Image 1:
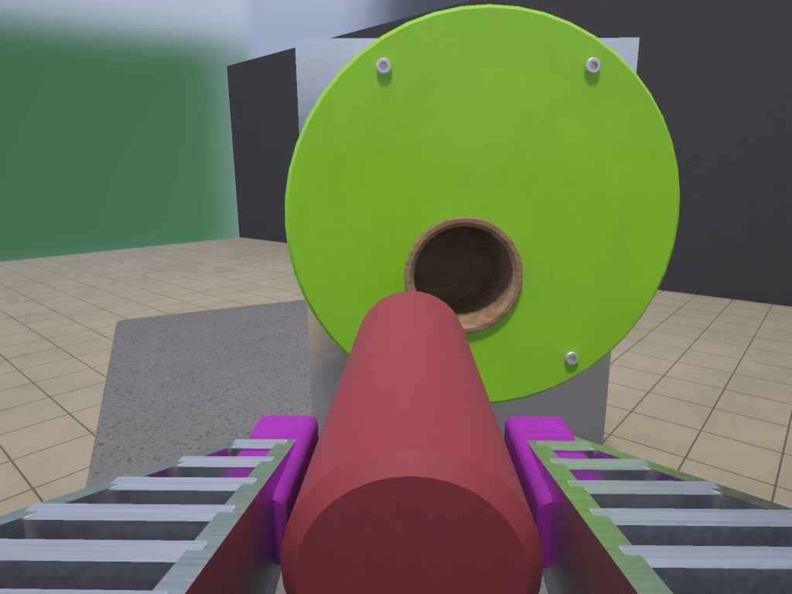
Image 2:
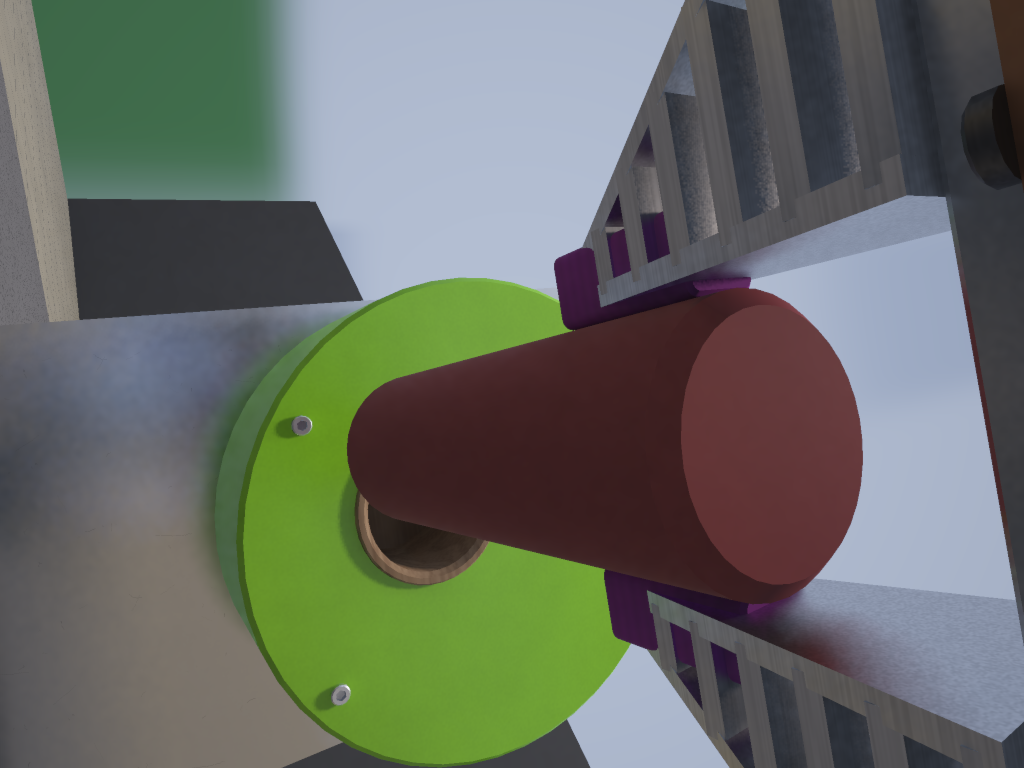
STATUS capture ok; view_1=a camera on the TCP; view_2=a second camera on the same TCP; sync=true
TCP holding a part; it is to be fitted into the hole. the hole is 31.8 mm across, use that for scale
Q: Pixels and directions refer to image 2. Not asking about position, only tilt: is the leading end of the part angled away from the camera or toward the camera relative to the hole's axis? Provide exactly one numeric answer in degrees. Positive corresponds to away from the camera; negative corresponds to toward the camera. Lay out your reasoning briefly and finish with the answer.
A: If it were straight, the part would be seen about 22° from end-on
It's seen about 22° from end-on
Its back end leans 22 - 22 = 0°
Final answer: 0
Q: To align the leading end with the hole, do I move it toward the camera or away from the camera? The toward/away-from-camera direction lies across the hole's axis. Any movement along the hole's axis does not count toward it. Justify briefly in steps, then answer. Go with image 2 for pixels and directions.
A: Image 2: leading end at [414, 447], hole at [432, 506]
Image 1: leading end at [410, 341], hole at [463, 276]
Let g be the gap along the axis, d the offset away from image 2's camera, and s the offset downward in image 2
s ≈ -11.8 mm
In image 2 it looks -6.8 mm out along the axis: 0.41 g + 0.91 d + 0.08 s = -6.8
In image 1 it looks 5.8 mm out along the axis: 0.24 g - 0.51 d + 0.83 s = 5.8
Solving: g = 26.2 mm, d = -18.2 mm
Final answer: away
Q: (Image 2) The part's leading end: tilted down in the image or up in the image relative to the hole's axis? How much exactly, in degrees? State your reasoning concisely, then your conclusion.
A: Leading end at [414, 447]
50 mm back along its center line: [556, 445]
If it were straight, that would be at [552, 459]
The difference has a component of 14.9 px up in the image
At about 7.4 px/mm, that's 14.9 / 7.4 = 2.0 mm
Its back end leans asin(2.0 / 50) = 2° that way, so its leading end points down in the image
Final answer: down, 2°
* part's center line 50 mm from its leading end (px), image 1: [411, 426]
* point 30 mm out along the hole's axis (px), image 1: [480, 298]
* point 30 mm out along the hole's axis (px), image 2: [490, 522]
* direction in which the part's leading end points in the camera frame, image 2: [-0.52, 0.10, 0.85]
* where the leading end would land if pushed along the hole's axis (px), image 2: [373, 443]
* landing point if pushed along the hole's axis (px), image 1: [407, 315]
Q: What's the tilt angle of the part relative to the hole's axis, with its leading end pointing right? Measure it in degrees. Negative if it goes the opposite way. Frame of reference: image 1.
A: +2
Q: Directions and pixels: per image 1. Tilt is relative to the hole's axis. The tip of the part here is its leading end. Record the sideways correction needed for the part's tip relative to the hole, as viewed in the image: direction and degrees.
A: Left, 2°
